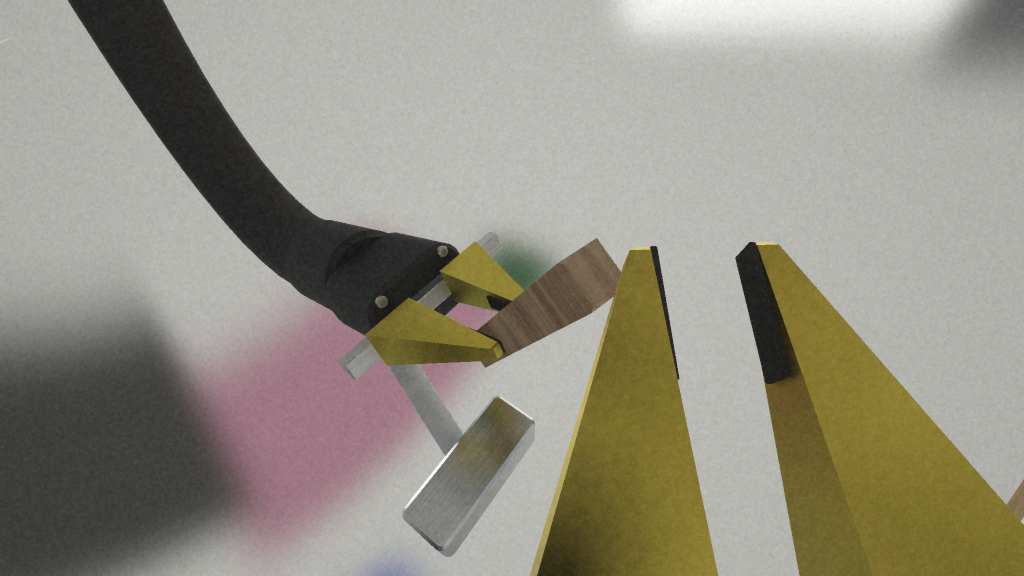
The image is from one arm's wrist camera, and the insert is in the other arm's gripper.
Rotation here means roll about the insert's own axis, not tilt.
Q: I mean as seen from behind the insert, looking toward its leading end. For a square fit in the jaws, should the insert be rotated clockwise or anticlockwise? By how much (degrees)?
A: clockwise, 11 degrees
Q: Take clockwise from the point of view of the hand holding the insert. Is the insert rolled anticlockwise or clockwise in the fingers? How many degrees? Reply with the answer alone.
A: anticlockwise, 11 degrees
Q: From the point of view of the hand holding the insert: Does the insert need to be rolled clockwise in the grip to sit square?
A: yes
